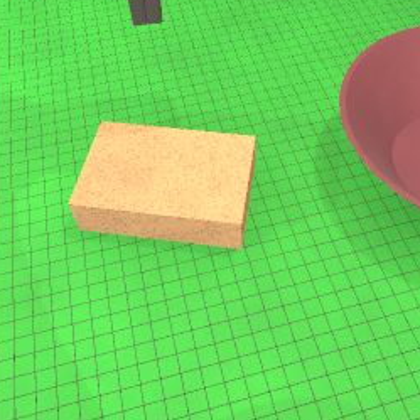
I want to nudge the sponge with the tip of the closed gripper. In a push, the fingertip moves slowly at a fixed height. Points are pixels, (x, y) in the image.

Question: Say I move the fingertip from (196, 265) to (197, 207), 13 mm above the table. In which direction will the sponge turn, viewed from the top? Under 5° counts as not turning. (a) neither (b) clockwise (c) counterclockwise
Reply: c
